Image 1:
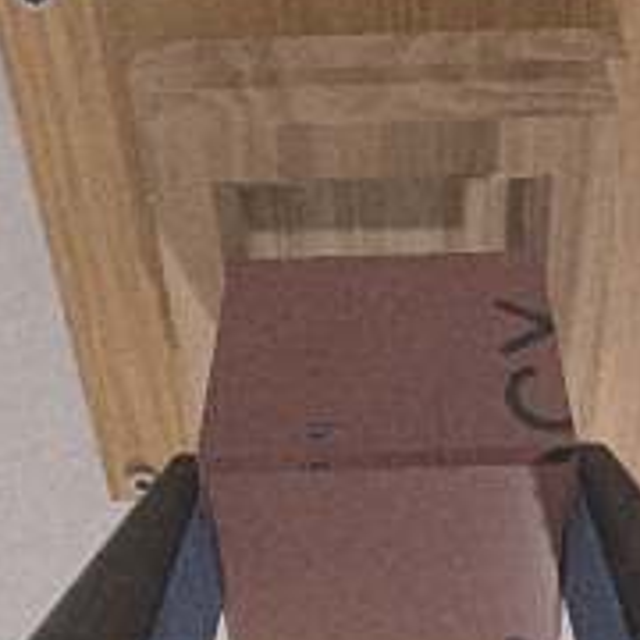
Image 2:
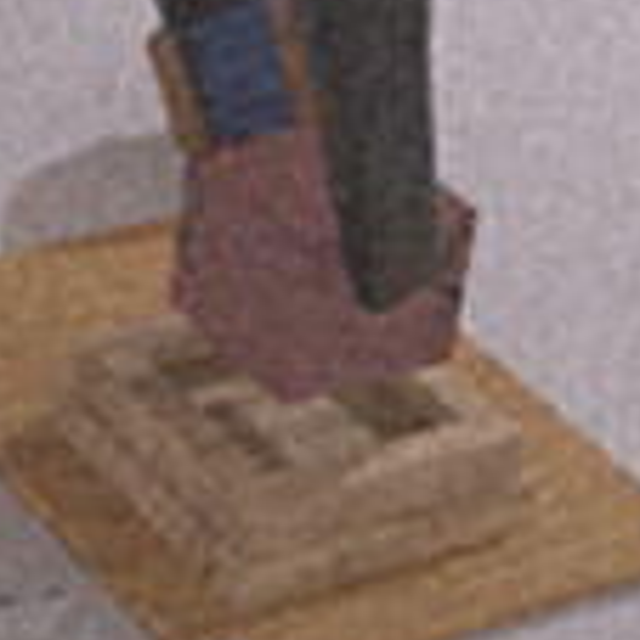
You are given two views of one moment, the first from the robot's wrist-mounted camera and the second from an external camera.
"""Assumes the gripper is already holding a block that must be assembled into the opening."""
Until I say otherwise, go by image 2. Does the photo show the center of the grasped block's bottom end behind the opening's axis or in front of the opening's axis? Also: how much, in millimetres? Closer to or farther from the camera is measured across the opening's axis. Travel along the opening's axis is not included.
Behind, 0.2 mm
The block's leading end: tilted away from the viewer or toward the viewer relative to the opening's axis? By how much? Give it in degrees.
0°
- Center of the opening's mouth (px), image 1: [387, 307]
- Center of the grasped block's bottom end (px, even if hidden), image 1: [388, 362]
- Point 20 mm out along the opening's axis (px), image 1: [389, 454]
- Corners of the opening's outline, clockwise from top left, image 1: [234, 198], [531, 189], [521, 403], [261, 410]
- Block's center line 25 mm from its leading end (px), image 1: [392, 580]
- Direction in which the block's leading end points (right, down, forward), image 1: [-0.01, -0.56, 0.83]
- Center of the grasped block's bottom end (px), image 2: [308, 336]
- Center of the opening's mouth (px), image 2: [299, 384]
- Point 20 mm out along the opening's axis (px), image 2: [318, 261]
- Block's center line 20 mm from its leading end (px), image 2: [327, 211]
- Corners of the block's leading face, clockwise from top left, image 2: [175, 308], [332, 269], [442, 364], [282, 407]
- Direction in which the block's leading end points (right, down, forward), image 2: [-0.10, 0.86, 0.50]
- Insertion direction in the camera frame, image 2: [-0.10, 0.86, 0.50]
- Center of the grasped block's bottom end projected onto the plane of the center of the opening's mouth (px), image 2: [300, 384]
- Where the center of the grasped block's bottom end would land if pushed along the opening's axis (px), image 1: [387, 309]
